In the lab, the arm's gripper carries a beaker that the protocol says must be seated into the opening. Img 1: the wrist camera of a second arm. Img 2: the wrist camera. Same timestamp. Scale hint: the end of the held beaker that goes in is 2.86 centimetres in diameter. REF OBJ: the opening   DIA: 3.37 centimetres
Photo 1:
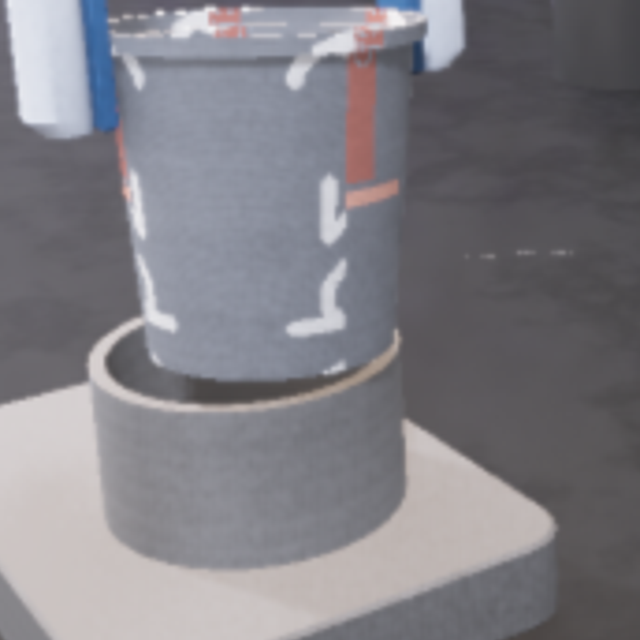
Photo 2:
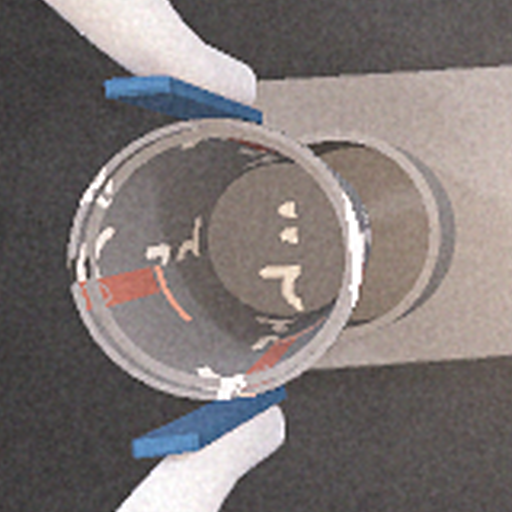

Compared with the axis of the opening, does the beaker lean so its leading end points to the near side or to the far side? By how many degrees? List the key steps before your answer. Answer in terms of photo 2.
If it were straight, the beaker would be seen about 18° from end-on
It's seen about 14° from end-on
Its rear end leans 18 - 14 = 4° to the near side, so its leading end points to the far side
Answer: 4° to the far side
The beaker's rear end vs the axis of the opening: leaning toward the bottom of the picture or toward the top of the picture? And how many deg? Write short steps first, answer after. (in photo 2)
Leading end at (288, 238)
30 mm back along its center line: (234, 254)
If it were straight, that would be at (218, 241)
The difference has a component of 14.0 px toward the bottom of the picture
At about 7.07 px/mm, that's 14.0 / 7.07 = 2.0 mm
Its rear end leans asin(2.0 / 30) = 4° that way, so its leading end points toward the top of the picture
Answer: 4° down
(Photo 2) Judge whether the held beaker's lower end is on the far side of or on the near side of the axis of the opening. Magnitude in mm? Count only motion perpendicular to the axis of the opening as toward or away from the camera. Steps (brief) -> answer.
Photo 2: leading end at (288, 238), opening at (334, 234)
Photo 1: leading end at (272, 342), opening at (245, 347)
Let g be the gap along the axis, d the offset away from photo 2's camera, and s the offset downward in photo 2
s ≈ 0.4 mm
In photo 2 it looks 7.8 mm out along the axis: 0.27 g + 0.96 d = 7.8
In photo 1 it looks 0.2 mm out along the axis: 0.93 g - 0.34 d + 0.14 s = 0.2
Solving: g = 2.8 mm, d = 7.3 mm
Answer: 7.3 mm to the far side
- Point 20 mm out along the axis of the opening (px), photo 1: (233, 187)
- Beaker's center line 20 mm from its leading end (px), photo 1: (265, 173)
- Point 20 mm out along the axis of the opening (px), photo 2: (298, 235)
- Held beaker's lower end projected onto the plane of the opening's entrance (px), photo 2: (293, 238)
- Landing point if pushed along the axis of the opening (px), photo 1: (274, 365)
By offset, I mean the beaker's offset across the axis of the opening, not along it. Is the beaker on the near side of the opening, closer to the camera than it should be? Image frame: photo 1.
Yes
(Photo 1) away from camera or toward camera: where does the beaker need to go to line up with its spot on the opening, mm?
away from camera, 6.5 mm
